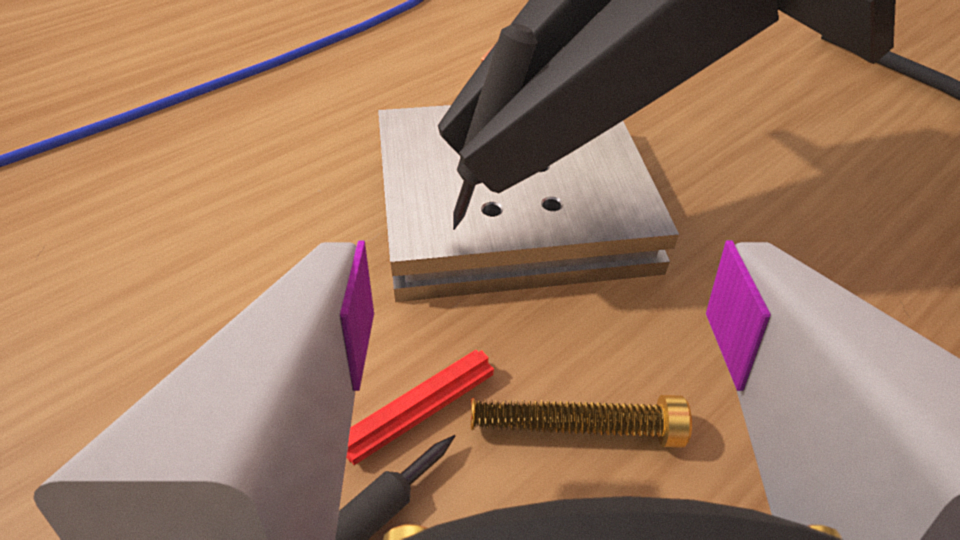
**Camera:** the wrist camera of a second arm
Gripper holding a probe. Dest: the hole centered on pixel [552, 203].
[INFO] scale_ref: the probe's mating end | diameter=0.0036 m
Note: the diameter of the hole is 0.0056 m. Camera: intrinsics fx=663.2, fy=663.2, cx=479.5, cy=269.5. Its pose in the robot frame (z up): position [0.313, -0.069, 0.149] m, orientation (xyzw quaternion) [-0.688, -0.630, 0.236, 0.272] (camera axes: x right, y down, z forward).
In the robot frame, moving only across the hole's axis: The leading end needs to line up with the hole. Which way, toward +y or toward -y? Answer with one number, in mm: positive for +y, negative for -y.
29.9
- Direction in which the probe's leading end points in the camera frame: [-0.30, 0.78, 0.56]
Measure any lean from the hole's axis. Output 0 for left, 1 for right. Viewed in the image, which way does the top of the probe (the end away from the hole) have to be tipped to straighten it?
0
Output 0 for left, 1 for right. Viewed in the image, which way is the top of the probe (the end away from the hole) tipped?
1
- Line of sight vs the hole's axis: 48°
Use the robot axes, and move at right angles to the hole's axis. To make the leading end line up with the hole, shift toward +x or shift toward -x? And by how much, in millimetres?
11.6 mm -x
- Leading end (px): (453, 229)
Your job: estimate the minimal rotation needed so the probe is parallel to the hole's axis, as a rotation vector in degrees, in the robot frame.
[17, 10, 0]
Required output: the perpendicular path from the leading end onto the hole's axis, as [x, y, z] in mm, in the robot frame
[-11.6, 29.9, 0.0]
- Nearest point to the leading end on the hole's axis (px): (553, 196)
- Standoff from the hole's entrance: 2.8 mm
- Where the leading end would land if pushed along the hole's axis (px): (453, 237)
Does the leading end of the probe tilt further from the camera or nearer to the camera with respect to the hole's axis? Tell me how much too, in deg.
13° nearer
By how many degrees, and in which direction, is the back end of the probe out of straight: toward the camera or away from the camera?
13°, away from the camera
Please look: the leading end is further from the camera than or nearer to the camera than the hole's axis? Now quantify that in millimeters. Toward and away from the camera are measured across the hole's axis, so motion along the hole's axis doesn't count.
16.3 mm nearer
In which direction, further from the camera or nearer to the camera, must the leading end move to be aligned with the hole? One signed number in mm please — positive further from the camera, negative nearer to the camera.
16.3
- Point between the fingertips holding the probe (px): (465, 163)
